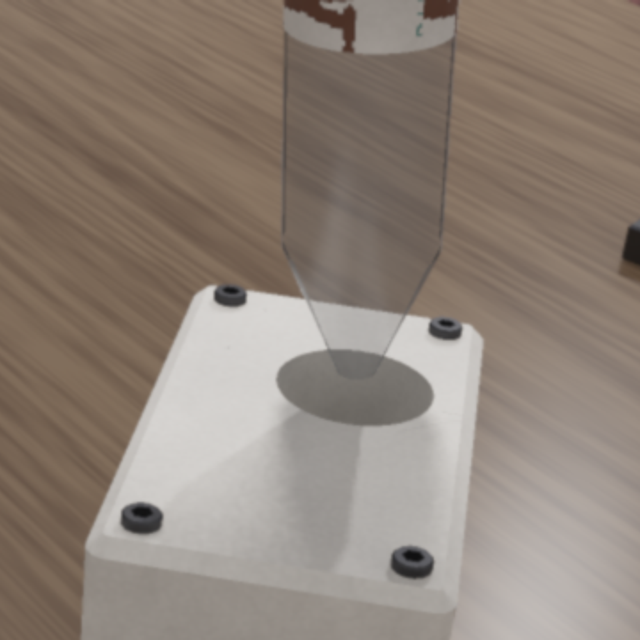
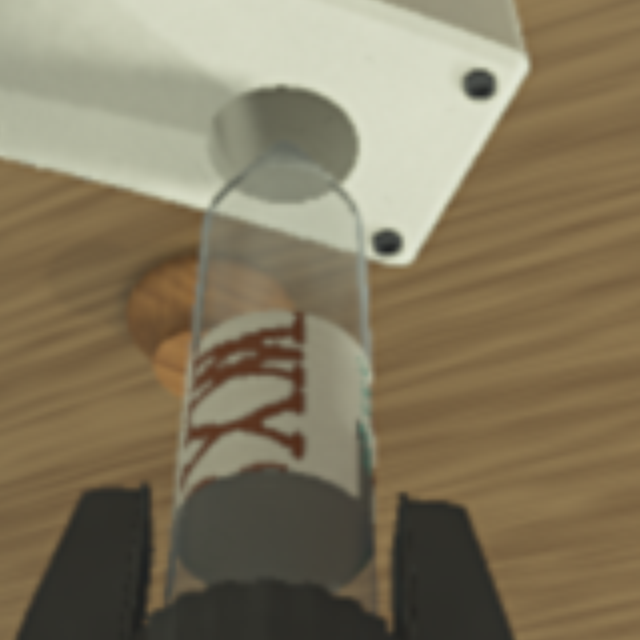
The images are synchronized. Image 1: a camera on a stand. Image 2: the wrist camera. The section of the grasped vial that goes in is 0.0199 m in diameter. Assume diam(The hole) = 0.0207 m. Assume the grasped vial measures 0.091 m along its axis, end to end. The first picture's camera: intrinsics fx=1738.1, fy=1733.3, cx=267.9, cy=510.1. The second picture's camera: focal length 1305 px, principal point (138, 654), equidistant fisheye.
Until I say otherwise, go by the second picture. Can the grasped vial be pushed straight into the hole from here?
No. Swing the grasped vial's rear end 5 deg to the far side, pivoting on its tip. Then guide it straight in.
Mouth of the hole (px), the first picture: (355, 386)
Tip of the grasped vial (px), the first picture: (356, 370)
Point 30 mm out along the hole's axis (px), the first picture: (385, 167)
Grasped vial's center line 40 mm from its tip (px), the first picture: (368, 69)
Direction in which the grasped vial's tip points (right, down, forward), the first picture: [-0.01, 0.83, 0.55]
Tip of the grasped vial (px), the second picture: (285, 156)
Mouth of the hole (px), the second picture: (283, 146)
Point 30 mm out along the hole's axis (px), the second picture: (279, 298)
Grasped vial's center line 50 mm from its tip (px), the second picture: (278, 412)
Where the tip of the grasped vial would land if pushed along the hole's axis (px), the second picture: (285, 146)
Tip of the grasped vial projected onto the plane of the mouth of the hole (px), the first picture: (354, 385)
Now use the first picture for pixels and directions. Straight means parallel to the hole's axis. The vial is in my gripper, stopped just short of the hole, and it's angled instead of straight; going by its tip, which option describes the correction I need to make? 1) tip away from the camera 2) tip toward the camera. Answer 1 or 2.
2
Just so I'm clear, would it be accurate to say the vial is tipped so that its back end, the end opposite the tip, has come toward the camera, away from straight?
Yes
